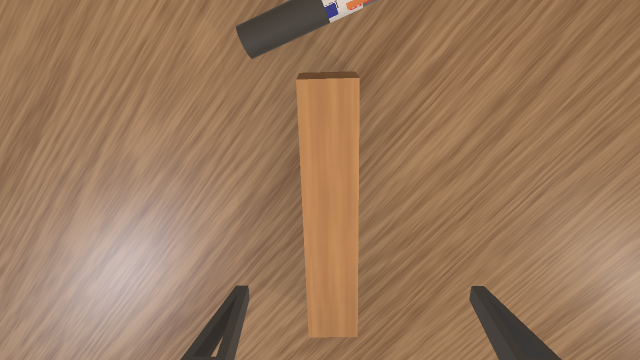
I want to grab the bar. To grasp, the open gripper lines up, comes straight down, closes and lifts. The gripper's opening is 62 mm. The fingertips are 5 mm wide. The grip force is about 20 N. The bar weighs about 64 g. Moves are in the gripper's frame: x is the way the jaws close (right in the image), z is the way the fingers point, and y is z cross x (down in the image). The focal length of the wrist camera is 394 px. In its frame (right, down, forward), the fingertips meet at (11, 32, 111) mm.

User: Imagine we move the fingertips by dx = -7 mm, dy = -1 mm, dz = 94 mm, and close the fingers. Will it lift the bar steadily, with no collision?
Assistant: Yes.

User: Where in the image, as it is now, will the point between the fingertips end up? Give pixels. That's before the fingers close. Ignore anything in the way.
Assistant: (329, 173)

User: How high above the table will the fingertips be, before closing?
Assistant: 17 mm

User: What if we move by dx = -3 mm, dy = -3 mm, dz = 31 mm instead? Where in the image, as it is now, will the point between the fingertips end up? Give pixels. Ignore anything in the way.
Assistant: (344, 228)

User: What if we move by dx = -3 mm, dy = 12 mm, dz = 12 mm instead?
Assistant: (345, 299)

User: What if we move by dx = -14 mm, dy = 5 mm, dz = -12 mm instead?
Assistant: (306, 338)

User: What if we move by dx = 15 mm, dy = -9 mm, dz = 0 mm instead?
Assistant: (415, 266)

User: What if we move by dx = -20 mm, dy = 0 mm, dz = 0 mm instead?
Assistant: (288, 292)
